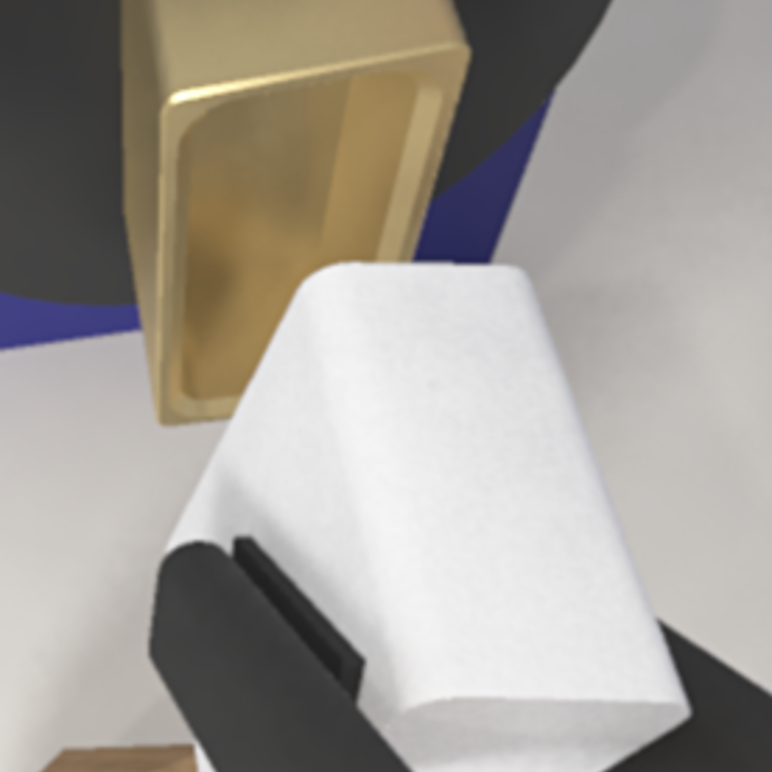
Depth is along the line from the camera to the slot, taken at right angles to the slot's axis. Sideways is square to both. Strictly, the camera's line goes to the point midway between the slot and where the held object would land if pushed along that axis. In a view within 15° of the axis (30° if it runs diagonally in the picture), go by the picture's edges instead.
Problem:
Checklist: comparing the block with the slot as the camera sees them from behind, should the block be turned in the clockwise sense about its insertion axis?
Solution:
No
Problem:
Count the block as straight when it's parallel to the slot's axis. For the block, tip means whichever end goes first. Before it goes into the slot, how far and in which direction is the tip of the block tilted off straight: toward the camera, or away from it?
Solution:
3.2° away from the camera
